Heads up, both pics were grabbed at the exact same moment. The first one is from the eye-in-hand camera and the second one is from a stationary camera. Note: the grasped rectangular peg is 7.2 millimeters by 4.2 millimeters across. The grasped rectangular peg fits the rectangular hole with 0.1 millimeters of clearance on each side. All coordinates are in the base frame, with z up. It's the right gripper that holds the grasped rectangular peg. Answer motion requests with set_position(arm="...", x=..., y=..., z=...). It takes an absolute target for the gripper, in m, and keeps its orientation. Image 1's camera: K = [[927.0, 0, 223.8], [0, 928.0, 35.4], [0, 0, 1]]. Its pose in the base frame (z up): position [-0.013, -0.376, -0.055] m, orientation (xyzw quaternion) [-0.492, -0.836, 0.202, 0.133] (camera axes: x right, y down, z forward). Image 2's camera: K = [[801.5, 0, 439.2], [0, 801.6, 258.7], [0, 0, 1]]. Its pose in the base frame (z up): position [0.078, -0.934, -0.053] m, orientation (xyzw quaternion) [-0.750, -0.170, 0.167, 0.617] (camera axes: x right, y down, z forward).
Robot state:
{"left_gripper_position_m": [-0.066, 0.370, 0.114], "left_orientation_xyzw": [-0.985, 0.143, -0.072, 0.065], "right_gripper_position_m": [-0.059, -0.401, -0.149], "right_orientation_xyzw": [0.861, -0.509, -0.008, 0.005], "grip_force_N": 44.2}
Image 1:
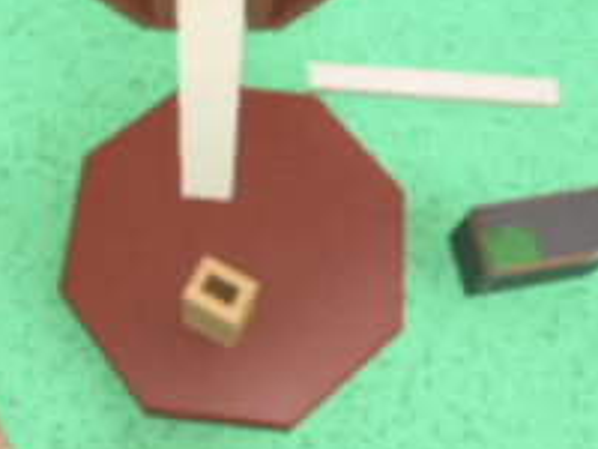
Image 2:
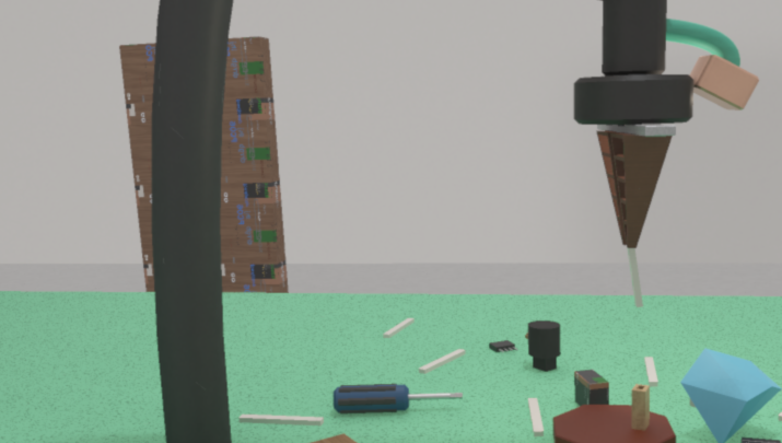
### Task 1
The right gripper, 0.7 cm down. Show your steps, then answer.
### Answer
Now at [-0.059, -0.401, -0.149]
Move by [0.000, 0.000, -0.007]
x: -0.059 + 0.000 = -0.059
y: -0.401 + 0.000 = -0.401
z: -0.149 - 0.007 = -0.156
Answer: set_position(arm="right", x=-0.059, y=-0.401, z=-0.156)
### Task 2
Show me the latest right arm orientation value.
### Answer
[0.861, -0.509, -0.008, 0.005]
